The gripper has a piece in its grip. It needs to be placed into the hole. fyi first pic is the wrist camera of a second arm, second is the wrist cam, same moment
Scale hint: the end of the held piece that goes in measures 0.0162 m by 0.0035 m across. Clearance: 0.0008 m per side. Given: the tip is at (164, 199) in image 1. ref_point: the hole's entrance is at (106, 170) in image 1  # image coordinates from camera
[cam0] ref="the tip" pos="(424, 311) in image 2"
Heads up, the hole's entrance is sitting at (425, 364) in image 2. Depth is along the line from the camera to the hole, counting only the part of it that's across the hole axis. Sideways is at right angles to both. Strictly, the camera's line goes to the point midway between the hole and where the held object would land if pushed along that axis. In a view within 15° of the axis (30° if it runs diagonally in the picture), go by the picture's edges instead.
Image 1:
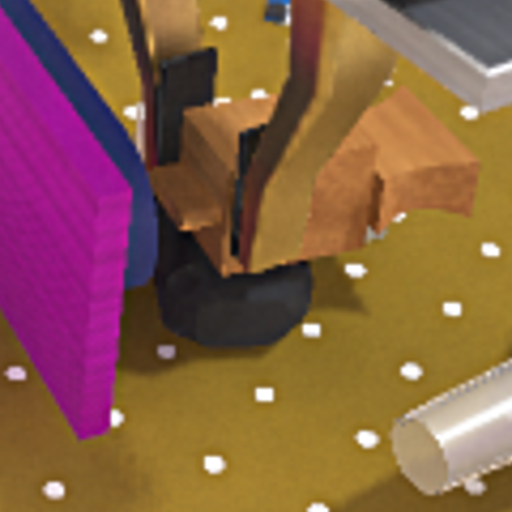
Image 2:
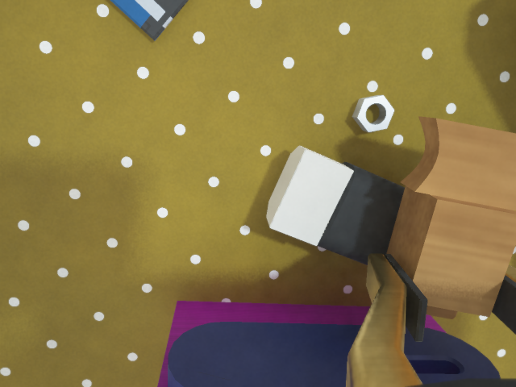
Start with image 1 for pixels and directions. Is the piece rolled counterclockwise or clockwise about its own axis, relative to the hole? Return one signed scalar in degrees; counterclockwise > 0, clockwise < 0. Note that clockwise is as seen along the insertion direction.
-7
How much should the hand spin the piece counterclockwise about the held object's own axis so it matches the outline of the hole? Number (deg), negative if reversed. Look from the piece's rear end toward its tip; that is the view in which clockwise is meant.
7
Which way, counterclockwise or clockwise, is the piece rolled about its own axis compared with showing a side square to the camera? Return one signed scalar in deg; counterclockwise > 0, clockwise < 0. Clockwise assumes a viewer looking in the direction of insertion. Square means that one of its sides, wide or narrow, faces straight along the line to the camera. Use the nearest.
35
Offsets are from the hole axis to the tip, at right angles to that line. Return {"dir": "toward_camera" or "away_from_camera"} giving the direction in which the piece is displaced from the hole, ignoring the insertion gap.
{"dir": "away_from_camera"}
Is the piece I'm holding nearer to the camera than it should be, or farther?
It's farther than it should be.
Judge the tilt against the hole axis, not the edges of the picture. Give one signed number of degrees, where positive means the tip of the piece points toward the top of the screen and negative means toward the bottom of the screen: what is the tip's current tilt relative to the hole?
4
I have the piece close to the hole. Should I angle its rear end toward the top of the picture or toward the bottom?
Top
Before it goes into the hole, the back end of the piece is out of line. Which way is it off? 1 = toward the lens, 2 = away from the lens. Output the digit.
1
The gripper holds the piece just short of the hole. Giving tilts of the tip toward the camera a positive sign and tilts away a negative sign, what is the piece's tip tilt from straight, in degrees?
-4°
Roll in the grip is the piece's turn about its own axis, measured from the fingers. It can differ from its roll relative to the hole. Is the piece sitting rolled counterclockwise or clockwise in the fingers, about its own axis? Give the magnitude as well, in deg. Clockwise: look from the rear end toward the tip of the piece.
Clockwise, 2°
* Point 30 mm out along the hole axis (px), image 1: (275, 128)
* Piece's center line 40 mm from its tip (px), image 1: (391, 157)
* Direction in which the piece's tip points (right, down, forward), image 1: [-0.95, 0.19, -0.23]
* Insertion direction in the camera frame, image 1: [-0.92, 0.25, -0.30]
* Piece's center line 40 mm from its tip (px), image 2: (471, 162)
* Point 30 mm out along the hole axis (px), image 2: (450, 252)
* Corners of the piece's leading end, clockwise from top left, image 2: (394, 302), (449, 313), (455, 320), (397, 309)
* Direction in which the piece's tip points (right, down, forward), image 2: [-0.18, 0.96, 0.23]
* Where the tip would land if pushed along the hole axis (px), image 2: (417, 344)
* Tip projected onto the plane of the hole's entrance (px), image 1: (107, 213)
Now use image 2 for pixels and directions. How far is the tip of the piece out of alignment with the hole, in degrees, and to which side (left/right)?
5 degrees, left
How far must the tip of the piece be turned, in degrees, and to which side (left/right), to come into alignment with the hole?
5 degrees, right
